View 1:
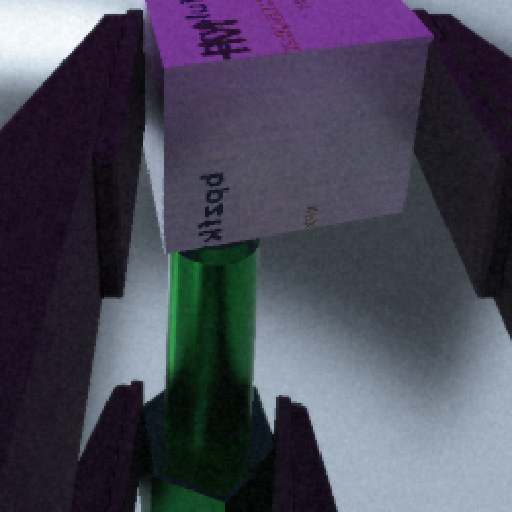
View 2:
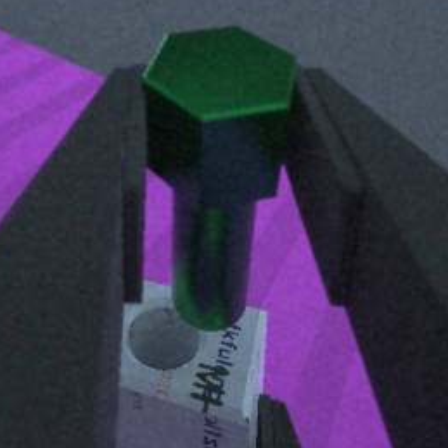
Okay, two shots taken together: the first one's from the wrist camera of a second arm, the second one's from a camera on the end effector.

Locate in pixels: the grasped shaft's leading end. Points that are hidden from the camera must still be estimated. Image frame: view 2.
(208, 298)
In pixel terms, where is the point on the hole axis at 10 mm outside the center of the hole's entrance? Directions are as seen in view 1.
(269, 218)
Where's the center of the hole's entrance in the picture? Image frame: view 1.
(273, 169)
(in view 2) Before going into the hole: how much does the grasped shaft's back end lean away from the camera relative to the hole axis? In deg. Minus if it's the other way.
-13
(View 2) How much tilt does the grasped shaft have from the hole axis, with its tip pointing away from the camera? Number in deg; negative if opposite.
13
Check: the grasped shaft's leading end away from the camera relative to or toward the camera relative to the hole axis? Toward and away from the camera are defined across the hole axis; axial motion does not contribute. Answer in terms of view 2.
Toward
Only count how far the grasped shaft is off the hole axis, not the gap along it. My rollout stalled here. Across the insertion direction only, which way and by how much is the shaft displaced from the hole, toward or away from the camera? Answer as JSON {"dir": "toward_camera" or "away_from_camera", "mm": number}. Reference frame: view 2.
{"dir": "toward_camera", "mm": 1.6}
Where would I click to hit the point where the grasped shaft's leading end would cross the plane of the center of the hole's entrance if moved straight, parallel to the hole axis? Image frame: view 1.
(216, 175)
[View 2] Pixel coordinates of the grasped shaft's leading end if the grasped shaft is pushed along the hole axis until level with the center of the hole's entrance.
(207, 341)
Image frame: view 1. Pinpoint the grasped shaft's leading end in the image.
(214, 225)
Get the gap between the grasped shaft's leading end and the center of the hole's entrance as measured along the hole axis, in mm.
10.1 mm
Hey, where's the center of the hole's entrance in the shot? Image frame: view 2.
(163, 331)
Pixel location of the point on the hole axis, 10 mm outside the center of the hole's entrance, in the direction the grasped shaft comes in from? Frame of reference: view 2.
(163, 289)
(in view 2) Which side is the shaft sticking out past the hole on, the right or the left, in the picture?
right
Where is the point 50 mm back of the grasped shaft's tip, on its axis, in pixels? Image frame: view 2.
(220, 90)
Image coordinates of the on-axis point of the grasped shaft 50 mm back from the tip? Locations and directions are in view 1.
(205, 492)
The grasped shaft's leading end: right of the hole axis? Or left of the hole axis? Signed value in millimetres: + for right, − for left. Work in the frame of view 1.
-8.5
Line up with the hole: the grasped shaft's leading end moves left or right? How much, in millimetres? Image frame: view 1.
Right, 8.5 mm
